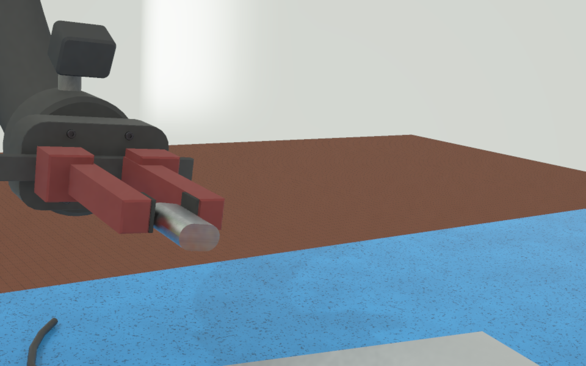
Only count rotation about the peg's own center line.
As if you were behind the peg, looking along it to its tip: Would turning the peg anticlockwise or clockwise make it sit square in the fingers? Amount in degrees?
Clockwise, 5 deg
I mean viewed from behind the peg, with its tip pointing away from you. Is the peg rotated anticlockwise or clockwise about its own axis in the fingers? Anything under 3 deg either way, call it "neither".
Anticlockwise
